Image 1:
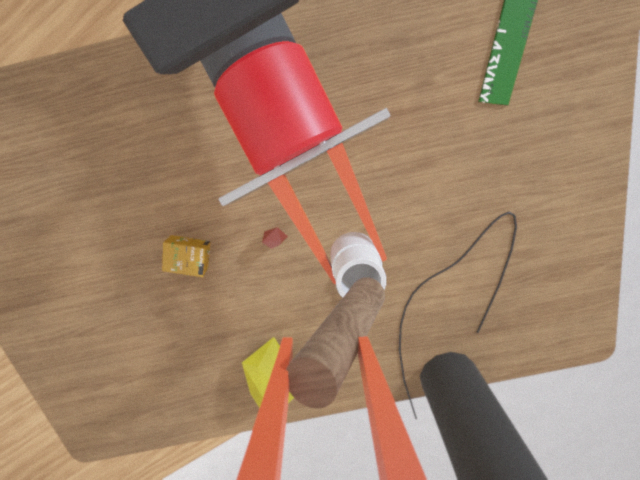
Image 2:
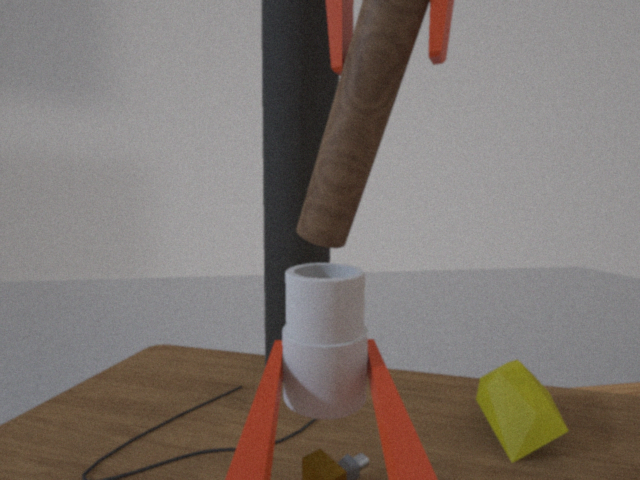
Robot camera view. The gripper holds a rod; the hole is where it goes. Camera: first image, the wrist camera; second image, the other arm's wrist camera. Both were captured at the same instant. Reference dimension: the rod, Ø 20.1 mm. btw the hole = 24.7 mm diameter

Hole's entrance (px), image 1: (361, 282)
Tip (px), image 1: (367, 293)
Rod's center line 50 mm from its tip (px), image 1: (343, 332)
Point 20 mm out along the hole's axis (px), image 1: (365, 297)
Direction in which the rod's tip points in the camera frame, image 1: [0.35, -0.22, 0.91]
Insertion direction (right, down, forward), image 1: [-0.01, -0.31, 0.95]
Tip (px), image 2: (321, 236)
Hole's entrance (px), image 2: (325, 270)
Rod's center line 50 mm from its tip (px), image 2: (362, 105)
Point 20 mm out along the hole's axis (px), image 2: (325, 219)
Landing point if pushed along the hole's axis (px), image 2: (321, 269)
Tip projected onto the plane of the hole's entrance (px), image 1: (365, 284)
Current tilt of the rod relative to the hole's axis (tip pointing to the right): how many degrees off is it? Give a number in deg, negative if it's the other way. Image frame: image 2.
-17
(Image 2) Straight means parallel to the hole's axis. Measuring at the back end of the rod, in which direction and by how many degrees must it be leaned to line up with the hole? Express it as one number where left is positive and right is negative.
+17°
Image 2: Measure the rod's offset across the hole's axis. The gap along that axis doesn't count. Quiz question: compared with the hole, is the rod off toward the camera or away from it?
Away from it
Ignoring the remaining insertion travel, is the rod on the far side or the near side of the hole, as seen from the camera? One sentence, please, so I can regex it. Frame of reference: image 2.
It is on the far side.
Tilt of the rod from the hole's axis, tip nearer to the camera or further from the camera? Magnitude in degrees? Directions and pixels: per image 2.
Further, 14°
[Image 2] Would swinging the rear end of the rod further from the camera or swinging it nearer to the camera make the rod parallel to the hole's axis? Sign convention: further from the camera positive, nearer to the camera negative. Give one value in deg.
14
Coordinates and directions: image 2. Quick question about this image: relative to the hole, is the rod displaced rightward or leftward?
It's displaced leftward.
